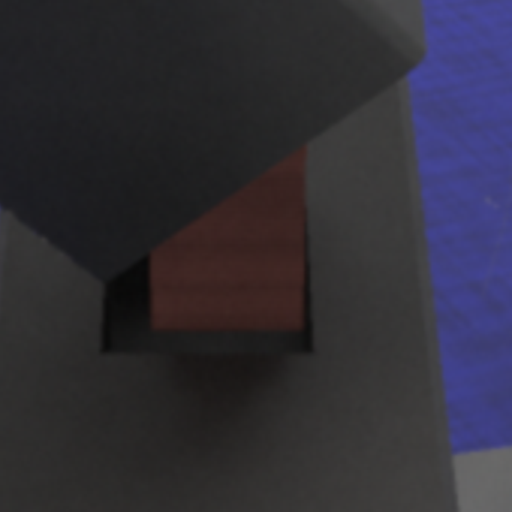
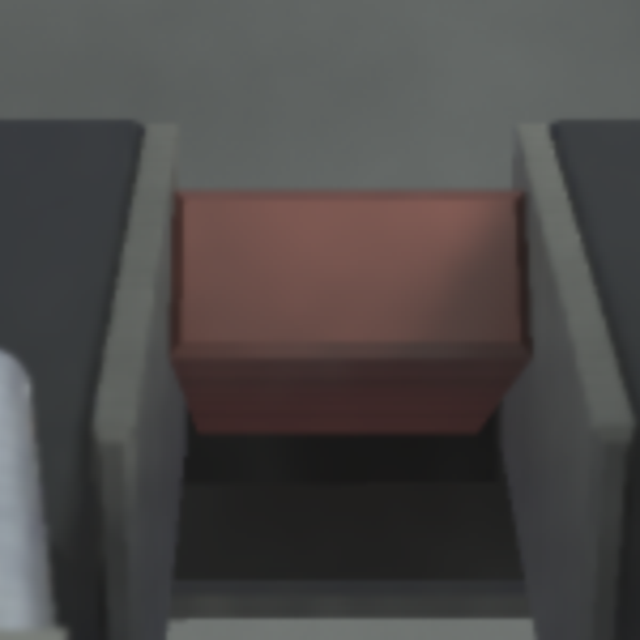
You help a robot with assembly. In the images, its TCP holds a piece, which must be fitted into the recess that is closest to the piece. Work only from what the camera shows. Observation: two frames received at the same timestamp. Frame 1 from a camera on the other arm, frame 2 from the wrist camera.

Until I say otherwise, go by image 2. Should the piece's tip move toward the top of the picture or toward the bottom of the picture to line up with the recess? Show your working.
Leading end at (336, 369), recess at (329, 389)
Gap along the axis ≈ 0.7 mm
Pushed straight in, it lands at (337, 371)
Its miss has a component of 17.8 px toward the top of the picture
Scale that way ≈ 17.69 px/mm
Offset = 17.8 / 17.69 = 1.0 mm
=> Down
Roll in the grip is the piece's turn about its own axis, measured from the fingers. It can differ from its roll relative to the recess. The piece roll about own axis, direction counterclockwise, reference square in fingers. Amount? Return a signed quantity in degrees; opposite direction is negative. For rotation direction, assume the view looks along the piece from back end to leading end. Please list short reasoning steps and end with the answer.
Across its leading end, its midline runs from (210, 369) to (463, 369)
Square in the fingers, that would run from (210, 369) to (463, 369)
So it's rolled about 0°
=> 0
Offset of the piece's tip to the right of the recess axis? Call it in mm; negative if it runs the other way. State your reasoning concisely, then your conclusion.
Leading end at (336, 369), recess at (329, 389)
Gap along the axis ≈ 0.7 mm
Pushed straight in, it lands at (337, 371)
Its miss has a component of 8.0 px right
Scale that way ≈ 17.43 px/mm
Offset = 8.0 / 17.43 = 0.5 mm
=> +0.5
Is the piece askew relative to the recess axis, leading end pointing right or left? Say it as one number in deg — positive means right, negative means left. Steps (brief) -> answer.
Leading end at (336, 369)
20 mm back along its center line: (345, 304)
If it were straight, that would be at (310, 301)
The difference has a component of 35.1 px right
At about 21.19 px/mm, that's 35.1 / 21.19 = 1.7 mm
Its back end leans asin(1.7 / 20) = 5° that way, so its leading end points left
=> -5
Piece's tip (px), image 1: (226, 237)
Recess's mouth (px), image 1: (207, 244)
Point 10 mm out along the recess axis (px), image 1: (207, 74)
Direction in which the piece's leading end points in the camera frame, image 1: [0.01, 0.69, 0.72]
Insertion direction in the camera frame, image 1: [0.00, 0.75, 0.66]
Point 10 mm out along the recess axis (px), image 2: (317, 360)
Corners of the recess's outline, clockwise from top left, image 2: (170, 300), (490, 295), (497, 482), (165, 484)
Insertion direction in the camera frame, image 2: [0.08, 0.36, 0.93]
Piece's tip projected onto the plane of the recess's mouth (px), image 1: (226, 249)
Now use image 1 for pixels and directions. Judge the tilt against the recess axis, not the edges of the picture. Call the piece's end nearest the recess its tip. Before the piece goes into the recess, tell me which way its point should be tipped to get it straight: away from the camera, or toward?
Toward
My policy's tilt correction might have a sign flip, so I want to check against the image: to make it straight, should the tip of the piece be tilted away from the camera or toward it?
The tip should be tilted toward the camera.
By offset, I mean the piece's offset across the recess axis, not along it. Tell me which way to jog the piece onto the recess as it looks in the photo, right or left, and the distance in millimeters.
Left, 1.0 millimeters
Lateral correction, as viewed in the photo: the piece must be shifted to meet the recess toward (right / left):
Left
